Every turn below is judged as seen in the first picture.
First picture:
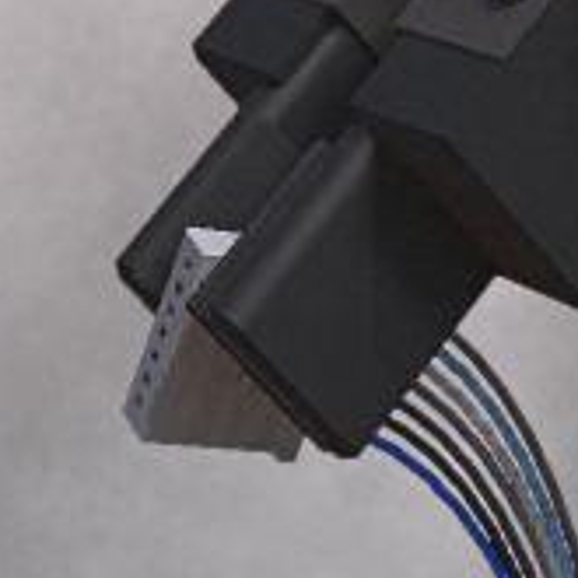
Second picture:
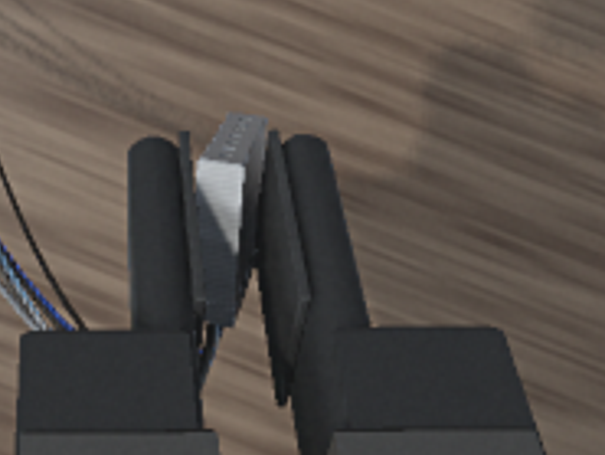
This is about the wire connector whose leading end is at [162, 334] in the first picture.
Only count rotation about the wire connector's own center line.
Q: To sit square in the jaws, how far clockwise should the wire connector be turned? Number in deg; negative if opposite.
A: -17
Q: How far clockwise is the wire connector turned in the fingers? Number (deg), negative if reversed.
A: 17
